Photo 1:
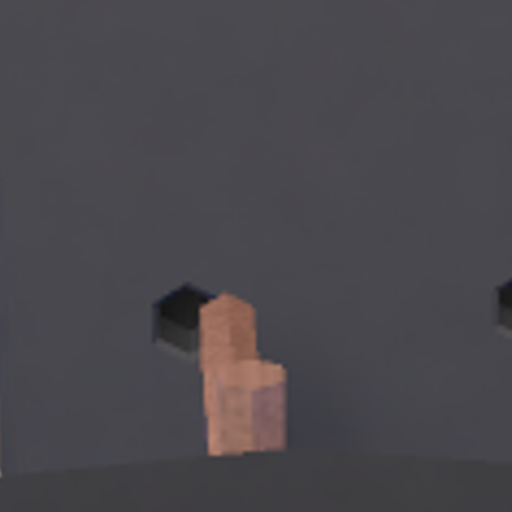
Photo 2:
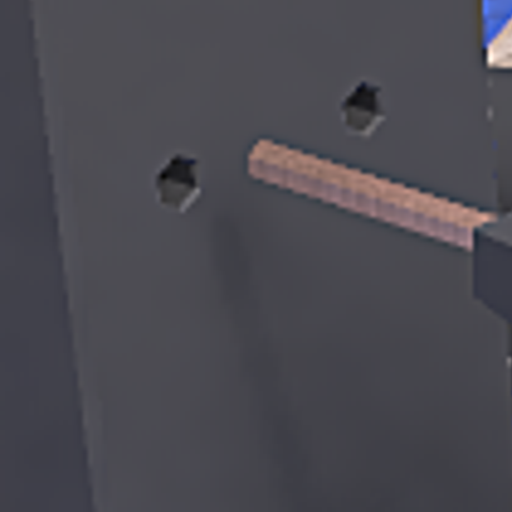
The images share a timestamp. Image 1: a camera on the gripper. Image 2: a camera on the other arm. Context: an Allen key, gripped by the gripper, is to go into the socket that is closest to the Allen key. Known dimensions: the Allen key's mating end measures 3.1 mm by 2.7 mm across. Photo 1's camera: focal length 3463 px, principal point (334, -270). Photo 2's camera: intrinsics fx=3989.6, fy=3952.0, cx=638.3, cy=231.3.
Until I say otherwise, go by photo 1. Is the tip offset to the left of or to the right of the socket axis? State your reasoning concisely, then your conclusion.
Tip at (226, 319), socket at (188, 323)
Gap along the axis ≈ 7.0 mm
Pushed straight in, it lands at (225, 270)
Its miss has a component of 37.0 px to the right
Scale that way ≈ 18.7 px/mm
Offset = 37.0 / 18.7 = 2.0 mm
So: right
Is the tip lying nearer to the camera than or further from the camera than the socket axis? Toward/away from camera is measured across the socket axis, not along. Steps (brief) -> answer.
Photo 1: tip at (226, 319), socket at (188, 323)
Photo 2: tip at (261, 159), socket at (179, 184)
Let g be the gap along the axis, d the offset away from photo 1's camera, and s the offset to the right in photo 1
s ≈ 2.0 mm
In photo 1 it looks -0.2 mm out along the axis: 0.37 g + 0.93 d - 0.01 s = -0.2
In photo 2 it looks 4.9 mm out along the axis: 0.68 g + 0.37 d + 0.64 s = 4.9
Solving: g = 6.9 mm, d = -3.0 mm
So: nearer
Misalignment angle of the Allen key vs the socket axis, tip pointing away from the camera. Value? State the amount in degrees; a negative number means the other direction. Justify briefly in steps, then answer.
If it were straight, the Allen key would be seen about 21° from end-on
It's seen about 23° from end-on
Its rear end leans 23 - 21 = 2° further from the camera, so its tip points nearer to the camera
So: -2
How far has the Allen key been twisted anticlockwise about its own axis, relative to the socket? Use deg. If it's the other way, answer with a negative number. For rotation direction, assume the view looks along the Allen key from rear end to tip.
-2
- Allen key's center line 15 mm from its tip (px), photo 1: (236, 443)
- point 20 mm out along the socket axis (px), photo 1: (186, 478)
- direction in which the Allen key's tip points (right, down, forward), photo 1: [-0.06, -0.23, 0.97]
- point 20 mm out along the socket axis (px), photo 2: (365, 246)
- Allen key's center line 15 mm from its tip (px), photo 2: (408, 208)
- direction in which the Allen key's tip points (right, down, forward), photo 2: [-0.74, -0.24, 0.63]
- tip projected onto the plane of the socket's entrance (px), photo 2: (197, 139)
